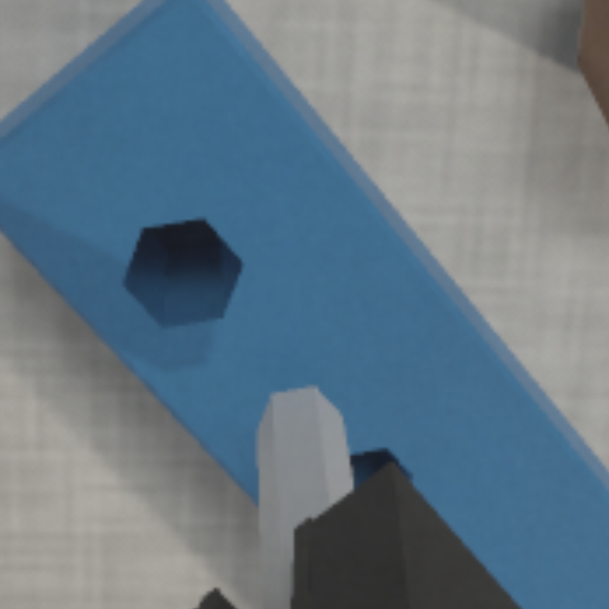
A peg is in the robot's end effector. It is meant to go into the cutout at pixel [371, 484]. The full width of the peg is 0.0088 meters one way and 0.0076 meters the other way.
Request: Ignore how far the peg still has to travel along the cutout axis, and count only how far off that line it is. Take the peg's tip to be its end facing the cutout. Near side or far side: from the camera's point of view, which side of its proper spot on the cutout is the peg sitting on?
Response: Near side
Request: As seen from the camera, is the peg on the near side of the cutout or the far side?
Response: near
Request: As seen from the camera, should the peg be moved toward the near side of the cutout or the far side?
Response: far
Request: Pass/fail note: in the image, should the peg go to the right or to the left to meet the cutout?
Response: To the right
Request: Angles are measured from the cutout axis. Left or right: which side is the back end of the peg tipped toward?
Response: Left
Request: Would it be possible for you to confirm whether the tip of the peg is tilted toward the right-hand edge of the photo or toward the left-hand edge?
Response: It is tilted toward the right-hand edge.
